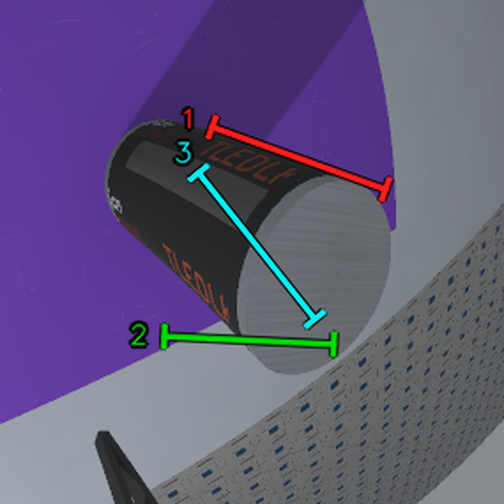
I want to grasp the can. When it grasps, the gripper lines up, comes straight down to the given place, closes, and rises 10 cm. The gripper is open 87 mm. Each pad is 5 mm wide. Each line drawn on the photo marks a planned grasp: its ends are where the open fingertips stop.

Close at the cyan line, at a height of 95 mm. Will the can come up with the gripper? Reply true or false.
true
